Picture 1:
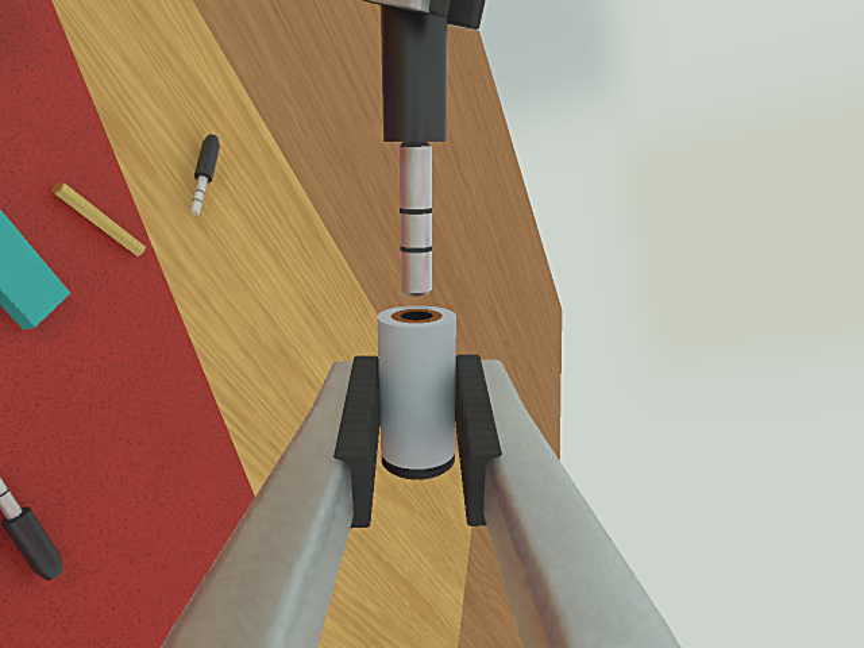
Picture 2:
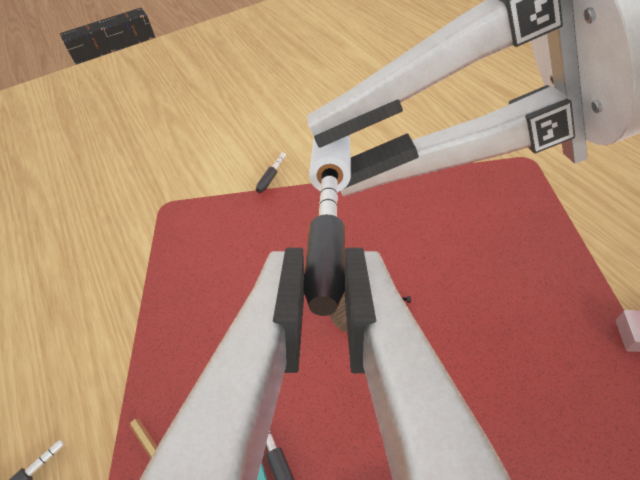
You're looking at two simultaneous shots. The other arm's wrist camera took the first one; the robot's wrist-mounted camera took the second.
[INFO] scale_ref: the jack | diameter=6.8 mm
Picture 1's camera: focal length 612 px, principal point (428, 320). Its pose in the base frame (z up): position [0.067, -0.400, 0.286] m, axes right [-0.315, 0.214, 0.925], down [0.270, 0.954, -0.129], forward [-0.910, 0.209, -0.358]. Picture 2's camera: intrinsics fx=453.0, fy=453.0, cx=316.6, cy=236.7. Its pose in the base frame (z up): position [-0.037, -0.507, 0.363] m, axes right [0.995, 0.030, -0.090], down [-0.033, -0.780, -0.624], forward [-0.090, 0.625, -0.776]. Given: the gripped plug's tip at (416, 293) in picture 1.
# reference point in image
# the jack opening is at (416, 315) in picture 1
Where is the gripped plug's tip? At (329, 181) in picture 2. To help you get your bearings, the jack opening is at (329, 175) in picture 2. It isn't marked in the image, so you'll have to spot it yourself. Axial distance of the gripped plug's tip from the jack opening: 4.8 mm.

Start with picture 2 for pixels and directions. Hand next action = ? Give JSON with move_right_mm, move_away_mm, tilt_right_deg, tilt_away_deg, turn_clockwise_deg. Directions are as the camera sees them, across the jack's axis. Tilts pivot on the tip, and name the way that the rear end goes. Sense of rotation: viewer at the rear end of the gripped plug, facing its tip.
{"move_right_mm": 0.0, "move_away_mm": 0.0, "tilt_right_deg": 0, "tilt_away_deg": 0, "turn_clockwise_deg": 0}
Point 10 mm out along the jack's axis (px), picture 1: (416, 268)
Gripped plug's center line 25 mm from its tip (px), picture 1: (415, 168)
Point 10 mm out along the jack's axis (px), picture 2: (329, 189)
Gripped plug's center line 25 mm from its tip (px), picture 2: (327, 220)
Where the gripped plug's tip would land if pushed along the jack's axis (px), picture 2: (329, 175)
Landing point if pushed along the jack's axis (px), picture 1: (416, 315)
